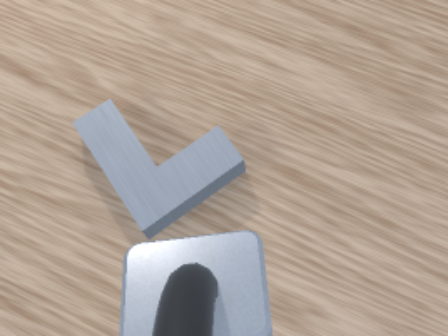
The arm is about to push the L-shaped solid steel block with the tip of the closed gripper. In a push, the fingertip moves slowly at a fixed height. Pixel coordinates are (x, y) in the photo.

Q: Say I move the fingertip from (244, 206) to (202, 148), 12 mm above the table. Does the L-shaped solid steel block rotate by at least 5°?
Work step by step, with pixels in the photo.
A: In the photo, it goes mostly up.
The center of mass is at (154, 168).
The push's line passes right of the center of mass.
Pushing up, right of the center of mass, turns it counterclockwise.
Answer: Yes
